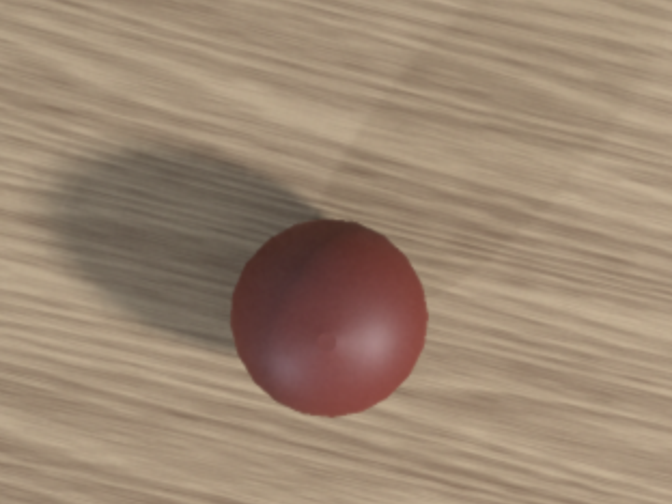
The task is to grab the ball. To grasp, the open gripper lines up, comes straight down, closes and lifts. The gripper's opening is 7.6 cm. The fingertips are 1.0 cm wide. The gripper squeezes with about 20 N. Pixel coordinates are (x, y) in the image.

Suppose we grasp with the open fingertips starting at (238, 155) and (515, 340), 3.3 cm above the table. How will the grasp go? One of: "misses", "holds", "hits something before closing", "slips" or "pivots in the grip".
slips
